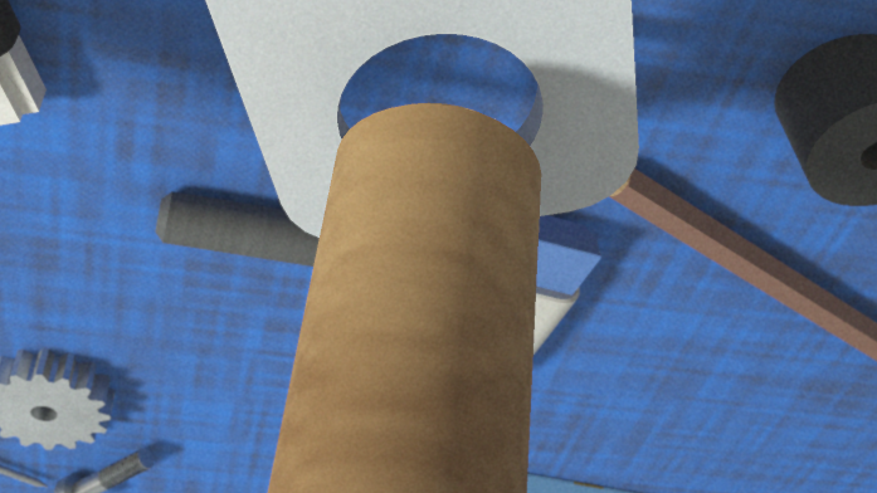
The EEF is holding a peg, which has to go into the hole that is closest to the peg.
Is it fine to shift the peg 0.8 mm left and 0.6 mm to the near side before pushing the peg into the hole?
Not yet. That move goes the wrong way. Swing the peg's back end 10 degrees right and 8 degrees to the near side, pivoting on its leading end. Move the peg 0.8 mm right and 0.6 mm to the near side. Then guide it straight in.

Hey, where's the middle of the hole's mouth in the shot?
[439, 117]

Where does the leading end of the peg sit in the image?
[438, 161]

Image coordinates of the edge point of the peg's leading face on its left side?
[353, 158]

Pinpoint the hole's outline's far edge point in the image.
[446, 190]

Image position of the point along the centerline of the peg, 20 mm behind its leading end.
[423, 282]

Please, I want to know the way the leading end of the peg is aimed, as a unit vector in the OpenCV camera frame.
[0.15, -0.76, 0.63]

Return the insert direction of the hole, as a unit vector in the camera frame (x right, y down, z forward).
[0.00, -0.66, 0.75]

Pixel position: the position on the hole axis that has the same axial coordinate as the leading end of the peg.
[443, 157]

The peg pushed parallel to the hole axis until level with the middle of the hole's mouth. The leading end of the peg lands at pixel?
[434, 121]
